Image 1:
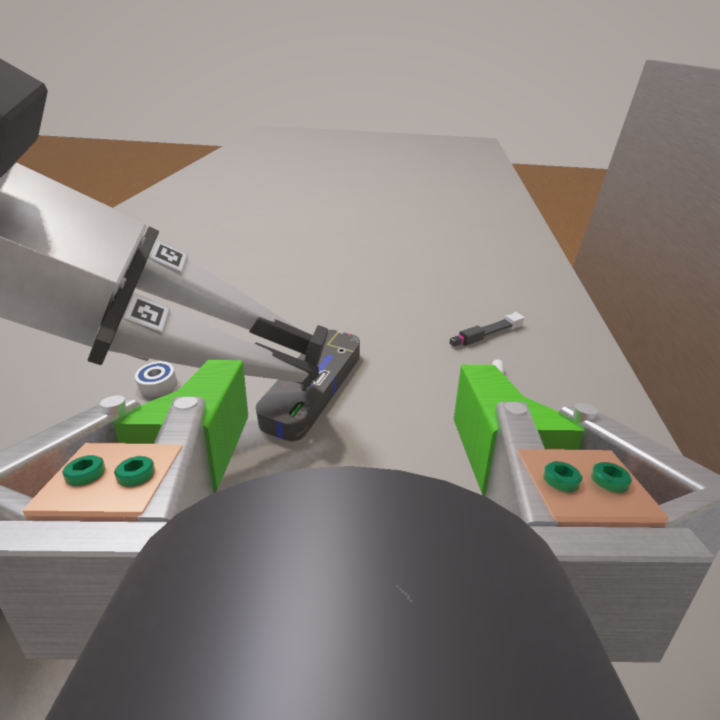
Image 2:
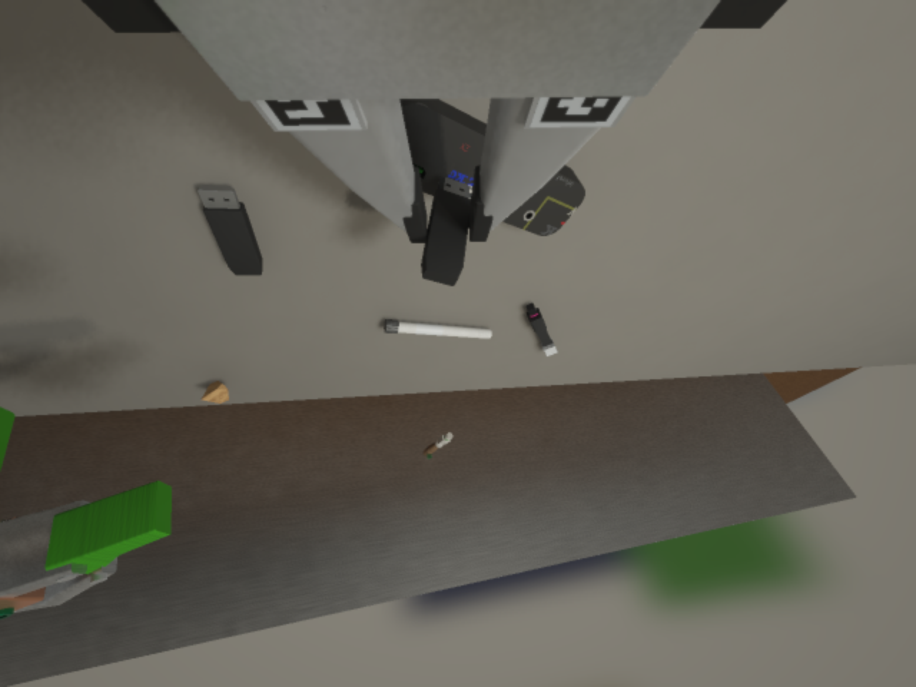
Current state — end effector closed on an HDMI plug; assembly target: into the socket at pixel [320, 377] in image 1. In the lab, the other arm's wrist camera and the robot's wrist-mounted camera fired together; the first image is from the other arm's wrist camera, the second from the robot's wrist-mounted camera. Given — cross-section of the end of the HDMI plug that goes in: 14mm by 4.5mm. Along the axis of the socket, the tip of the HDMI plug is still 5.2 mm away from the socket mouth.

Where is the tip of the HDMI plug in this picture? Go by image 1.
(305, 382)

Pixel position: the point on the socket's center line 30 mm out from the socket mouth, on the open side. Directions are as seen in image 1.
(319, 340)

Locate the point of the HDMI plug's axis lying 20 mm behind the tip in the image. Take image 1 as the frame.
(310, 365)

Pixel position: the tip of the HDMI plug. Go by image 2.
(454, 184)

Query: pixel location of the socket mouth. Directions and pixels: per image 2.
(475, 194)

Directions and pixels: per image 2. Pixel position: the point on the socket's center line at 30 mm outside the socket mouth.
(490, 234)

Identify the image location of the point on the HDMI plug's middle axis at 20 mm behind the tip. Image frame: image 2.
(449, 219)

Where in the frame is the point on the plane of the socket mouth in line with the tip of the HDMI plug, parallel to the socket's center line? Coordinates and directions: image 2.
(452, 177)

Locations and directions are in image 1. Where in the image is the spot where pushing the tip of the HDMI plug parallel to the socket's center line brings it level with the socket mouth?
(306, 388)

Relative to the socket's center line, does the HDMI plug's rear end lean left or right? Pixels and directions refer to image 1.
right

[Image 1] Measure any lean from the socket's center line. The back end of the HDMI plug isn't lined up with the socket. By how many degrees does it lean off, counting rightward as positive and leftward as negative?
+11.2°

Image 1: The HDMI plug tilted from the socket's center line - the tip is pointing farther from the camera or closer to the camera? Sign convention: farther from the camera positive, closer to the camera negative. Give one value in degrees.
17.4

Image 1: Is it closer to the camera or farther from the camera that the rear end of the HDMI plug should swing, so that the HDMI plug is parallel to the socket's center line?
farther

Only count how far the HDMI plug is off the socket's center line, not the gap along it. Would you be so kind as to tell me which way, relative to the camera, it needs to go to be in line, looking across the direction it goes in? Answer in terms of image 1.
Away from the camera

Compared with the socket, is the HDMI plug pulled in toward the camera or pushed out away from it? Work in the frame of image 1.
Pulled in

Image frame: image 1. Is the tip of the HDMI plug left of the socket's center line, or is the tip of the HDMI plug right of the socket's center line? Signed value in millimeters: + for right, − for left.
-10.0

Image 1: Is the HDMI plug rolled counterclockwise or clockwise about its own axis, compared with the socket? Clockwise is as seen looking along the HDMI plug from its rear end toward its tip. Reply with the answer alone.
counterclockwise

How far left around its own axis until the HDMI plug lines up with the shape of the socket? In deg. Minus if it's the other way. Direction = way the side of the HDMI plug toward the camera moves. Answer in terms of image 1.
11.2

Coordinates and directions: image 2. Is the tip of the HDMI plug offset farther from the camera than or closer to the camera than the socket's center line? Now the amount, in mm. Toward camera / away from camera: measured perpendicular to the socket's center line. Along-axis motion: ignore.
12.7 mm closer

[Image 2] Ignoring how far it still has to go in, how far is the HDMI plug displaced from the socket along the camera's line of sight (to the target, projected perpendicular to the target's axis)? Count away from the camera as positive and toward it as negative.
-12.7 mm
